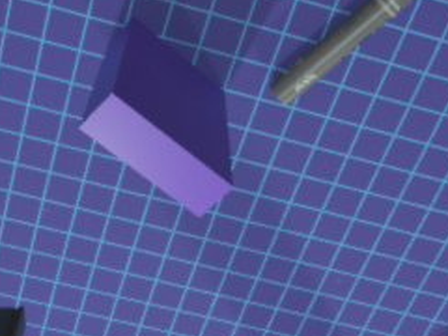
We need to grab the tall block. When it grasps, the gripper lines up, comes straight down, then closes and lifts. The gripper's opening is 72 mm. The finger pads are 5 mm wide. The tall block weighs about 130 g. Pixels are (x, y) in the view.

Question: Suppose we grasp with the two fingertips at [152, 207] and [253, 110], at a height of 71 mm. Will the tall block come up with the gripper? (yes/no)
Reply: yes
